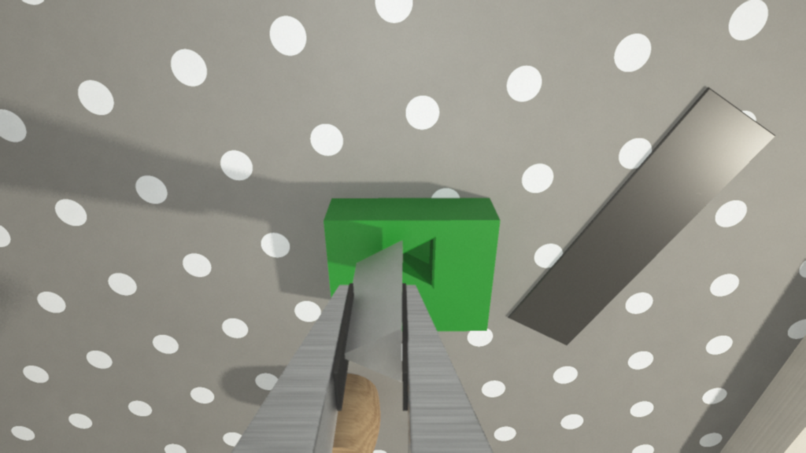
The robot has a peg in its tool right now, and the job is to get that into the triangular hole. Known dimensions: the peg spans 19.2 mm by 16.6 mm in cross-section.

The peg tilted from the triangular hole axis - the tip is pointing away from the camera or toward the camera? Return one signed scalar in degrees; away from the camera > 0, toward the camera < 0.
0

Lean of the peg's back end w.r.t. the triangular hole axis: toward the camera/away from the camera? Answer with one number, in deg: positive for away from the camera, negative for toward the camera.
0

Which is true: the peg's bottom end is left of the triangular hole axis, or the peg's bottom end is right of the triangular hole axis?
left

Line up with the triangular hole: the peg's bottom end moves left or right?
right

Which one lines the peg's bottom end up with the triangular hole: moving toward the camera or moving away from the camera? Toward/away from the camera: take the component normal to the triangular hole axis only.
away
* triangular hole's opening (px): (416, 263)
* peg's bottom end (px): (387, 263)
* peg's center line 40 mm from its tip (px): (381, 341)
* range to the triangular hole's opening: 15.8 cm
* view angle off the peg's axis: 33°
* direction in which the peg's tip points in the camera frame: [0.01, -0.46, 0.89]
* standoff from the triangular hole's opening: 5.6 mm
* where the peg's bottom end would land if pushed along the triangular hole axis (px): (387, 255)
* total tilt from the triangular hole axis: 1°
